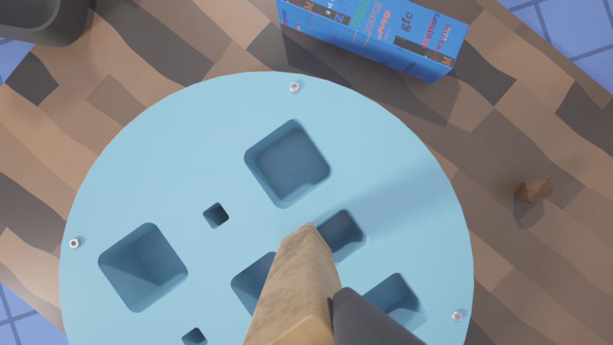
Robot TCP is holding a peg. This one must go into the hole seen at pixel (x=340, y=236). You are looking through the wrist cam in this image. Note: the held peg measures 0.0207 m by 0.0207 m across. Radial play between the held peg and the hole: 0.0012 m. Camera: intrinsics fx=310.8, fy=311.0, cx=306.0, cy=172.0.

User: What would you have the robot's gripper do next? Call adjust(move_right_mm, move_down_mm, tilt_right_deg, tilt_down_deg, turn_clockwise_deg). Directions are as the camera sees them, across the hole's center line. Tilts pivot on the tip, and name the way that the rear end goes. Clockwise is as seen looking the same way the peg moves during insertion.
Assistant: adjust(19.4, -4.3, 0, 0, 0)
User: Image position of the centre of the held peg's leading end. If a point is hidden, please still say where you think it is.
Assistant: (305, 246)
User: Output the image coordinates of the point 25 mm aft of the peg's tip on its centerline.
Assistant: (305, 260)
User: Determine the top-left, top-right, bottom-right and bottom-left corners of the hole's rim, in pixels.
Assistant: (311, 231), (345, 207), (370, 241), (335, 266)
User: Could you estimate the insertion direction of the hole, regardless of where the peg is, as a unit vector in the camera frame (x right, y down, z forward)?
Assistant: [0.00, 0.00, 1.00]
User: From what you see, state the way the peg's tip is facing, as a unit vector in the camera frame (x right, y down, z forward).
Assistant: [0.00, 0.00, 1.00]
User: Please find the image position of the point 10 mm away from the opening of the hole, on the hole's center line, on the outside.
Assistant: (342, 240)
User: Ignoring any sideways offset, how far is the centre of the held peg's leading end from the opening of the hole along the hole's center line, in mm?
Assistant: Unclear from nearly end-on: about 0 to 13 mm. A side view would settle it.
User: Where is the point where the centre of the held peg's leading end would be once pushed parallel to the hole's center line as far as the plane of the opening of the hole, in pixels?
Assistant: (305, 244)
